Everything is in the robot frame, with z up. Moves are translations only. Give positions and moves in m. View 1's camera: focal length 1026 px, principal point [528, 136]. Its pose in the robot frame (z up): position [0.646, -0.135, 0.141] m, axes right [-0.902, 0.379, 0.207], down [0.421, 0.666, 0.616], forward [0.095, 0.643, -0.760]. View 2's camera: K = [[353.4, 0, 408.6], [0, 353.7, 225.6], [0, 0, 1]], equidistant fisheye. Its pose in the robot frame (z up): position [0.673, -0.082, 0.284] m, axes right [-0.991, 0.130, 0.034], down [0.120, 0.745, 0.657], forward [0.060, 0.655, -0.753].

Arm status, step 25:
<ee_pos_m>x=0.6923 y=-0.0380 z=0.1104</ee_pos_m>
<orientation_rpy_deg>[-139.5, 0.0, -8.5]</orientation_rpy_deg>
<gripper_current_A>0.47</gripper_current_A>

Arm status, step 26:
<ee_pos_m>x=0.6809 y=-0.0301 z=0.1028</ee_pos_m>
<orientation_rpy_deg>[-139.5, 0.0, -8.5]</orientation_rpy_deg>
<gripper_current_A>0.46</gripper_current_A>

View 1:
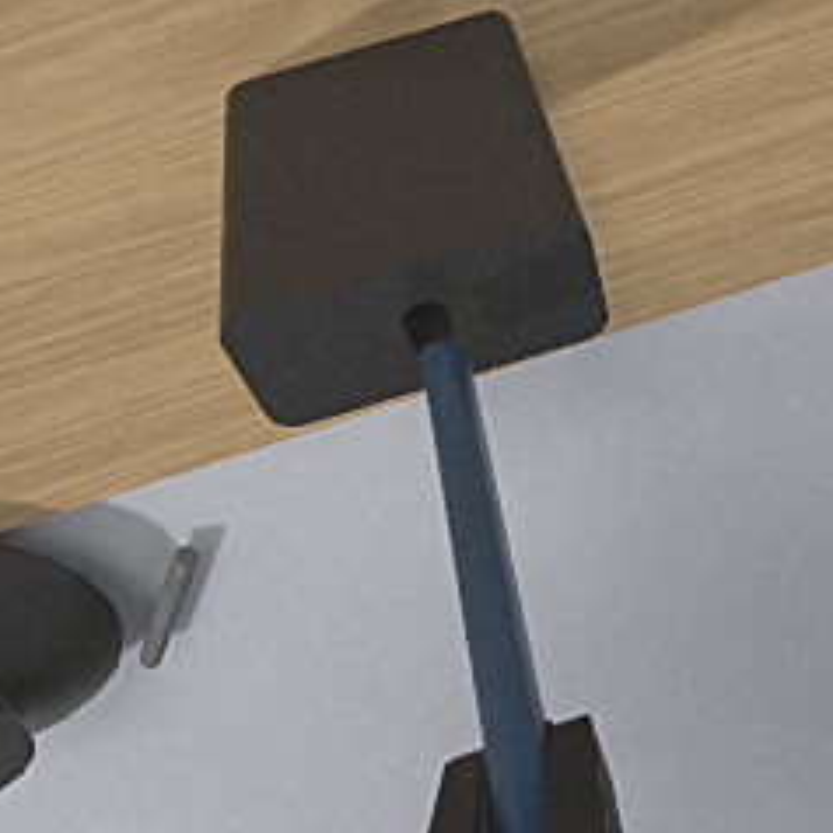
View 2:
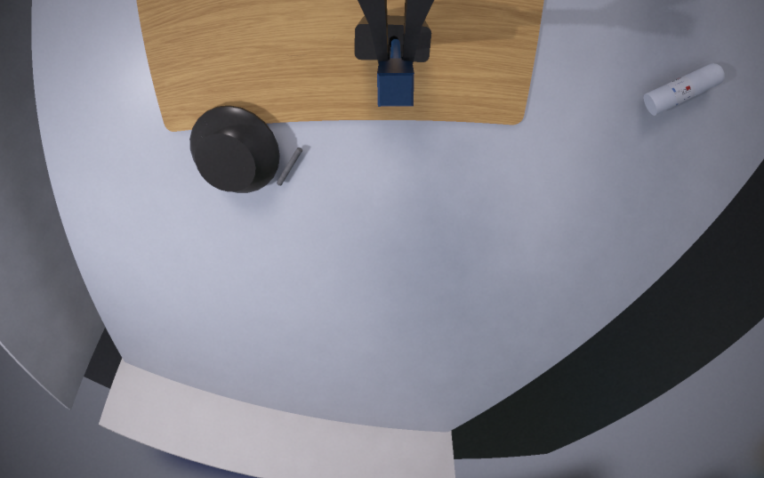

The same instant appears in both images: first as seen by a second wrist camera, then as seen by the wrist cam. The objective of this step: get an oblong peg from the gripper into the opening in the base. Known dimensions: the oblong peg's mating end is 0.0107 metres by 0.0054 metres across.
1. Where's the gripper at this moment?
x=0.6809 y=-0.0301 z=0.1028
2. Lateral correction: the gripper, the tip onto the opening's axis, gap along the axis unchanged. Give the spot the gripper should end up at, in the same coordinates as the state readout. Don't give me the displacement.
x=0.6820 y=-0.0308 z=0.1028
